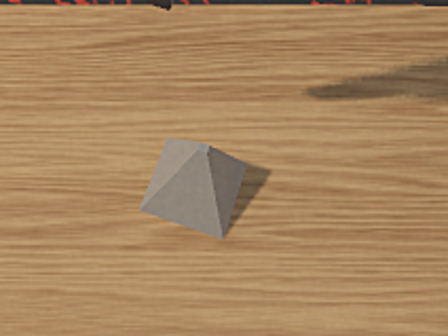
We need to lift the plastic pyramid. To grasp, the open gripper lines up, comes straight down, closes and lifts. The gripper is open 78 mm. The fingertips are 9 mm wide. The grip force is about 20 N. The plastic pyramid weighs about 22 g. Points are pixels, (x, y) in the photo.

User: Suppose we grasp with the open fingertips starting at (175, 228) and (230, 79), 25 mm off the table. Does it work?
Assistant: Yes
